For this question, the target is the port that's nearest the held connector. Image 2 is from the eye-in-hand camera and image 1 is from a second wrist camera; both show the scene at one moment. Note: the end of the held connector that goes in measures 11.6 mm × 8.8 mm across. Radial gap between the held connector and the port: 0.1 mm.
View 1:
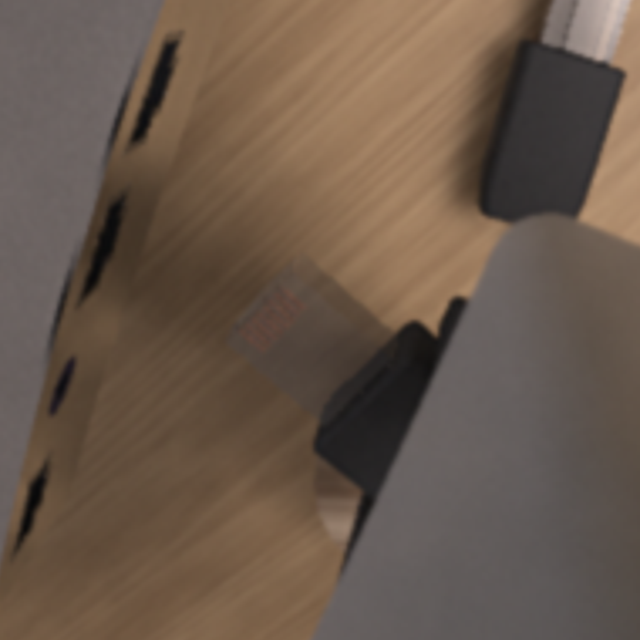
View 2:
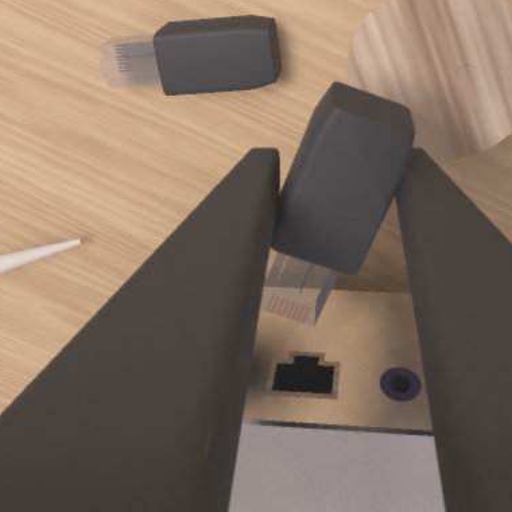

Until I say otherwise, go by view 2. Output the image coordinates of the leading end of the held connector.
[285, 305]
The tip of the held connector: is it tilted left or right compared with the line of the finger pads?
Left
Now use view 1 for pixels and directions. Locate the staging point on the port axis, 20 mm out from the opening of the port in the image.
[262, 310]
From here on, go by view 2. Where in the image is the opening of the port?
[303, 378]
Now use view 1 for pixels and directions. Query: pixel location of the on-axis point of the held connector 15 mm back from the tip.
[362, 381]
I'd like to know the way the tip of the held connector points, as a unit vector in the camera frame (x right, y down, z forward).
[-0.73, -0.67, -0.16]
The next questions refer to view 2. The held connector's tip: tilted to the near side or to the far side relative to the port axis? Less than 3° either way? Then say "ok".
Far side
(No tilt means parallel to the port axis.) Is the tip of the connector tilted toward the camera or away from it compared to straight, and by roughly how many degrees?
Away from the camera, 4°
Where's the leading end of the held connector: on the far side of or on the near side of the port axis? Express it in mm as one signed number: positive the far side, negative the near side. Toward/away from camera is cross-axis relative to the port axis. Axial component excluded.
-2
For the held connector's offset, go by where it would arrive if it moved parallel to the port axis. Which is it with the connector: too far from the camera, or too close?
Too close to the camera, 2 mm.
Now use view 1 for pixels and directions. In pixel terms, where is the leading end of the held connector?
[263, 295]
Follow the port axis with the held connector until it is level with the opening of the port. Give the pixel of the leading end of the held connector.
[102, 230]
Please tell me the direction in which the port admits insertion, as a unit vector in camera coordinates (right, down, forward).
[-0.92, -0.37, -0.10]
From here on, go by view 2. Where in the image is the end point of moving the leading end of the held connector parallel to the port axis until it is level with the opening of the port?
[287, 389]
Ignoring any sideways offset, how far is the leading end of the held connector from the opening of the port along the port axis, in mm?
20 mm
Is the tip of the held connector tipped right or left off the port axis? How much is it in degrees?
21° left
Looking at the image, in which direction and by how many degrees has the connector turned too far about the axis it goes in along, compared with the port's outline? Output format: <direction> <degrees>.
counterclockwise 4
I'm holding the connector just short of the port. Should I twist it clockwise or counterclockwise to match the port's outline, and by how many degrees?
Clockwise, 4 degrees.
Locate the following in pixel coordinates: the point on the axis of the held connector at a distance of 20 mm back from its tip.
[323, 219]
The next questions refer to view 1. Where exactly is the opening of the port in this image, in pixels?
[103, 246]
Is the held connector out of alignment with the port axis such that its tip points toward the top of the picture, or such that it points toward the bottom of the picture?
Up
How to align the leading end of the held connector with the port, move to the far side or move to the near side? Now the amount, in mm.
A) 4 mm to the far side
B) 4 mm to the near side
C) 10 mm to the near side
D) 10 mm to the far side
A
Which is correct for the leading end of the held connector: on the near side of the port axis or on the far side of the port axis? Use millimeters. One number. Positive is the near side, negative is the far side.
+4
